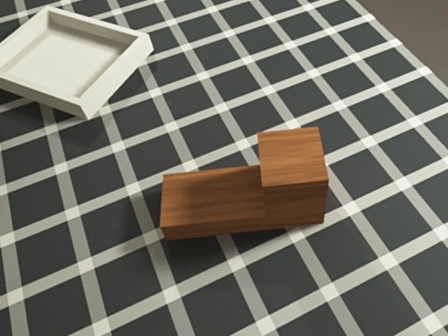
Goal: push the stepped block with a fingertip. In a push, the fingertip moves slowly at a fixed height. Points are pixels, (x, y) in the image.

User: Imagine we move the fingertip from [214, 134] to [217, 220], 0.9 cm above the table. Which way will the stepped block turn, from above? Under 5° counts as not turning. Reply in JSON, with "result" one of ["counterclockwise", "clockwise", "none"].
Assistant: {"result": "counterclockwise"}
